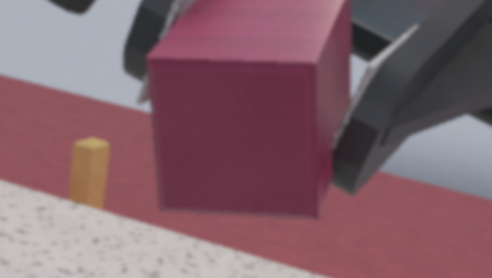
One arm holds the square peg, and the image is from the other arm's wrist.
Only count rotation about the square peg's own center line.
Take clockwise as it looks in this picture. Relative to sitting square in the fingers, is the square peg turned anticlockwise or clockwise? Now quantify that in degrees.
Anticlockwise, 23 deg
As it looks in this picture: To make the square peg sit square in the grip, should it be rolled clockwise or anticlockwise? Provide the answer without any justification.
Clockwise
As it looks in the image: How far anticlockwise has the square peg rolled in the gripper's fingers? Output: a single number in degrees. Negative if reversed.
23
